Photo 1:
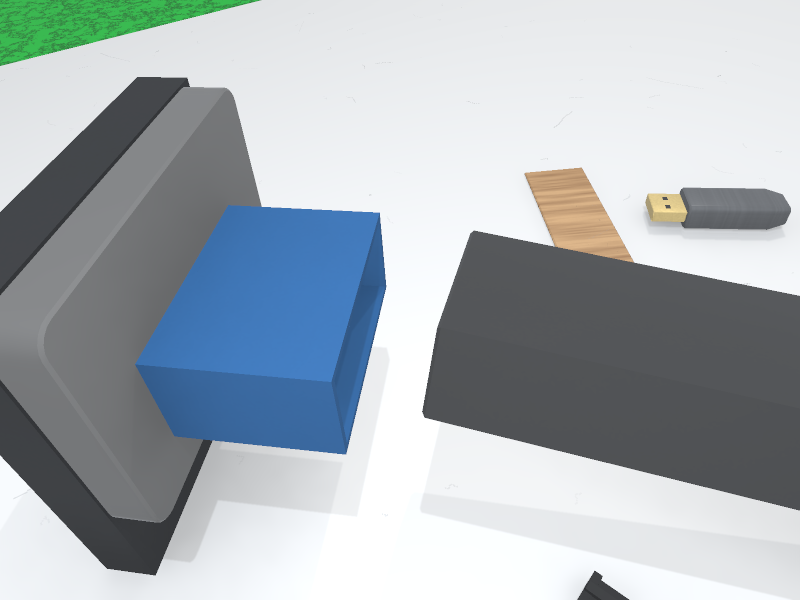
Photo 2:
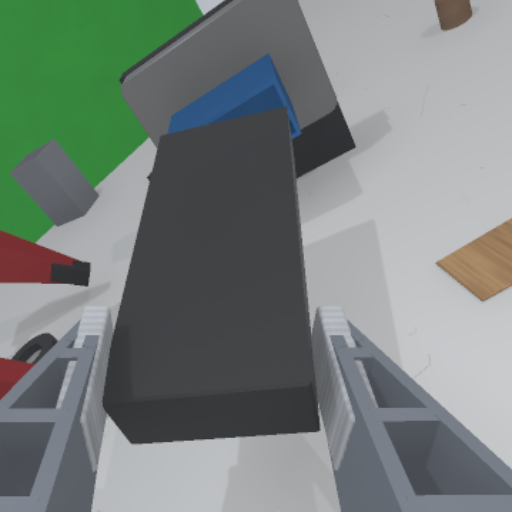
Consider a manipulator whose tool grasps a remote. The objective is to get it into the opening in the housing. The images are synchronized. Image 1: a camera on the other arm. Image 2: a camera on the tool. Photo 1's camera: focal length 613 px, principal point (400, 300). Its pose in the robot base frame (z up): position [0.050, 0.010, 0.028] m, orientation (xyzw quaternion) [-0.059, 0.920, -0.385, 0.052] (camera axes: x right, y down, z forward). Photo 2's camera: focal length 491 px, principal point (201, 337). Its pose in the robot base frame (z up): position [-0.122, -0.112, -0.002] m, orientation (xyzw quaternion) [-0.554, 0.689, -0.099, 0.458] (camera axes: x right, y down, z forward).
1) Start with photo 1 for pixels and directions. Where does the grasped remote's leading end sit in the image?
(448, 312)

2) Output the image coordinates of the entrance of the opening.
(364, 325)

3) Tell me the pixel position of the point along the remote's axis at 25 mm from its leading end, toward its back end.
(570, 339)

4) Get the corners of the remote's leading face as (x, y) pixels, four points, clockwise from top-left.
(470, 233), (457, 301), (422, 411), (437, 328)

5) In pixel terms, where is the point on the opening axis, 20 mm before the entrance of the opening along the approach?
(456, 332)

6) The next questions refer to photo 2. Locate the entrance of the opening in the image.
(232, 140)

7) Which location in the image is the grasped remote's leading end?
(228, 145)

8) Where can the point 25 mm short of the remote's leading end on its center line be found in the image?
(225, 184)

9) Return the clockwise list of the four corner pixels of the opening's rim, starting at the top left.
(170, 147), (273, 83), (296, 132), (196, 188)

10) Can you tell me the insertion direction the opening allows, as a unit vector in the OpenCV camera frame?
[0.03, -0.67, 0.74]

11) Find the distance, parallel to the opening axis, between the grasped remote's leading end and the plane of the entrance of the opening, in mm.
18 mm

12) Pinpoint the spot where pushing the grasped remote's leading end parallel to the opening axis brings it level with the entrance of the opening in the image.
(227, 127)

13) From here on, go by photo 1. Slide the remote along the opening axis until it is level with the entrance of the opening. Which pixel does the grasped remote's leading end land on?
(362, 306)

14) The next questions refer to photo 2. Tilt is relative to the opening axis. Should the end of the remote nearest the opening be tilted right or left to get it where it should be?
left

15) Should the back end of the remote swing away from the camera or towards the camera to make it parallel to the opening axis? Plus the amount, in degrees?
8° towards

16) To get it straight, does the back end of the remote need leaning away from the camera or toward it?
Toward the camera

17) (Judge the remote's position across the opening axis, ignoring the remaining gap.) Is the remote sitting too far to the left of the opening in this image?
Yes

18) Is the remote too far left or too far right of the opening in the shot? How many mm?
Left, 2 mm

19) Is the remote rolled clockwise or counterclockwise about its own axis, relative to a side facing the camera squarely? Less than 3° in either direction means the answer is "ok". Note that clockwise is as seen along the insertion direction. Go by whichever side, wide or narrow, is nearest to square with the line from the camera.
counterclockwise

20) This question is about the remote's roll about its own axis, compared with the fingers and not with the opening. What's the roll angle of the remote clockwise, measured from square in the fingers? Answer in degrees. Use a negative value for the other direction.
-16

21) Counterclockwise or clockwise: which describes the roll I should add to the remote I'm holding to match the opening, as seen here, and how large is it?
Counterclockwise, 17°.

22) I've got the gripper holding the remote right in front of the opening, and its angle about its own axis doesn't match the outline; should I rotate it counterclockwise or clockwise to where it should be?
Rotate it 17° counterclockwise.

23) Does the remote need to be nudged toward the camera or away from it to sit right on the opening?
Away from it

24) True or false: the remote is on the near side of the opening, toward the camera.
True

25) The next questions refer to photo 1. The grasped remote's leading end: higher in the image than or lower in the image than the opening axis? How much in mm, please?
4 mm higher
